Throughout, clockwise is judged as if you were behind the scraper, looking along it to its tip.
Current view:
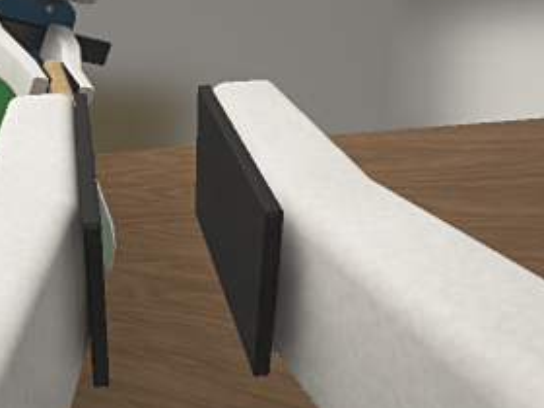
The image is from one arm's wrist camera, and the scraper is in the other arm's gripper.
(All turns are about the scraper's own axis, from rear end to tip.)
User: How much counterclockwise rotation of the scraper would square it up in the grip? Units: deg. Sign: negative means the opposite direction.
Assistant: 15
